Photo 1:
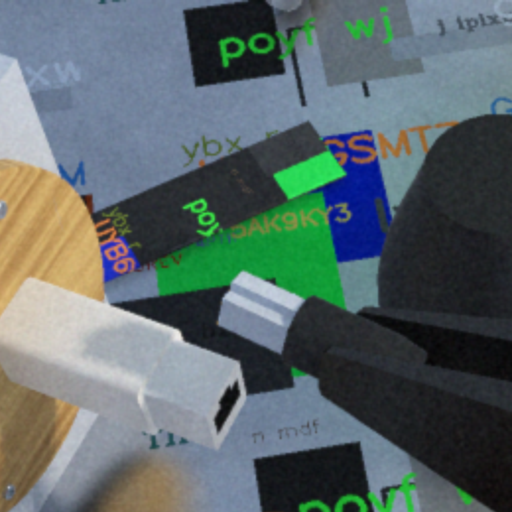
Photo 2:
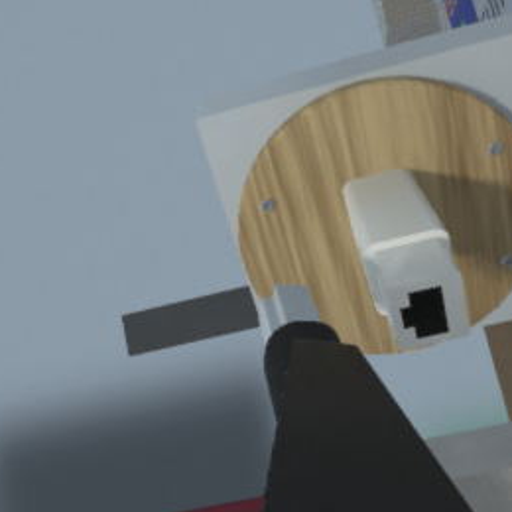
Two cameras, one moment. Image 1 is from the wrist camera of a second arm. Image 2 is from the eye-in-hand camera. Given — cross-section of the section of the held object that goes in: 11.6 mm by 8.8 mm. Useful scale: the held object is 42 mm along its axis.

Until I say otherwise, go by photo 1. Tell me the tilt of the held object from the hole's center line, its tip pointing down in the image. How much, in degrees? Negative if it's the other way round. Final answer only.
-5
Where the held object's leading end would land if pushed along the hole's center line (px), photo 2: [286, 306]
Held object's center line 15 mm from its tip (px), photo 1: [296, 328]
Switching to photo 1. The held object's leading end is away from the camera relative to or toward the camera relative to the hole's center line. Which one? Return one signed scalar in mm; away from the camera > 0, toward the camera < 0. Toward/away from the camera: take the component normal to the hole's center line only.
-19.9
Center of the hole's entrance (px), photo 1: [227, 406]
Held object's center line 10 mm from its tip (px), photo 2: [295, 336]
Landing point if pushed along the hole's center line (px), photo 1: [228, 297]
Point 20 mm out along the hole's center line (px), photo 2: [456, 375]
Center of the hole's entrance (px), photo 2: [428, 312]
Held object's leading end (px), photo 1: [231, 298]
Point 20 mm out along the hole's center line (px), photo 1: [306, 436]
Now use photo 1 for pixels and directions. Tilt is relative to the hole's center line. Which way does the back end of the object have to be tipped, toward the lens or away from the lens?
Toward the lens
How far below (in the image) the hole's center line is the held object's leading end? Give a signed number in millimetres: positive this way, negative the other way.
-22.2
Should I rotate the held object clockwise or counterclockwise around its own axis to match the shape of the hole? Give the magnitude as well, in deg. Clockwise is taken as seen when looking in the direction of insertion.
Counterclockwise, 23°
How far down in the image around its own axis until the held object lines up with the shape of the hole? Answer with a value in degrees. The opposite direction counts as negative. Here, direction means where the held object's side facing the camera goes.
23
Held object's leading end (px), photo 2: [286, 308]
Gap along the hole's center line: 0.8 mm
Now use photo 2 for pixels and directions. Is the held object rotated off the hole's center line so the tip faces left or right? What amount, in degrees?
Left, 8°
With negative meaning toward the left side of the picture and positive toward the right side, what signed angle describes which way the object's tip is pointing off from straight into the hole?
-8°
